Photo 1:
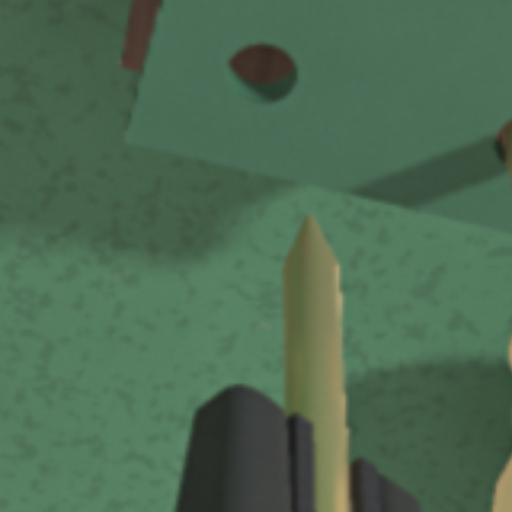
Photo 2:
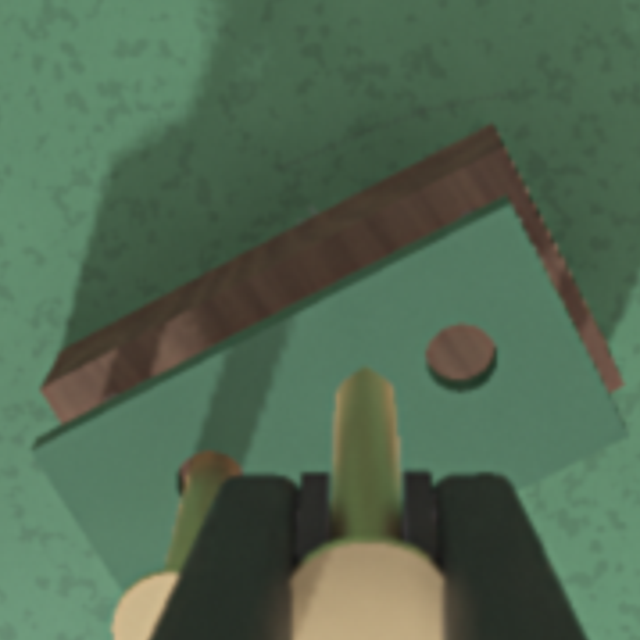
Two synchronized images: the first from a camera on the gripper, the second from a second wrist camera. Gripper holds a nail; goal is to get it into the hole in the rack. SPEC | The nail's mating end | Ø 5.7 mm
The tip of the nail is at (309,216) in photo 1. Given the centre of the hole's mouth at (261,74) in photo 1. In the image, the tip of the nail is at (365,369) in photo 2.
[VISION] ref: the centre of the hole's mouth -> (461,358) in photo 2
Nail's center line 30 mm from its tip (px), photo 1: (314,423)
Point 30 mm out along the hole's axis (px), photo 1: (258,250)
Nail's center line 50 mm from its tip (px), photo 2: (367,612)
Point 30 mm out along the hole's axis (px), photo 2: (480,471)
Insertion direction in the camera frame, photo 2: [0.02, -0.33, 0.94]
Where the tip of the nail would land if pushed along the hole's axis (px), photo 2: (365,328)
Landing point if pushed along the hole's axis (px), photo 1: (307,147)
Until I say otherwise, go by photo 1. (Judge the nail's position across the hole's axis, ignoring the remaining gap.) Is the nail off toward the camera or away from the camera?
away from the camera
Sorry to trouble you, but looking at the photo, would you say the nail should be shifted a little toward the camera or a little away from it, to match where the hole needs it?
toward
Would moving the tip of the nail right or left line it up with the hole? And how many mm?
Left, 4.9 mm
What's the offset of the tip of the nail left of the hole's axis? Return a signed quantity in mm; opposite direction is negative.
-4.9
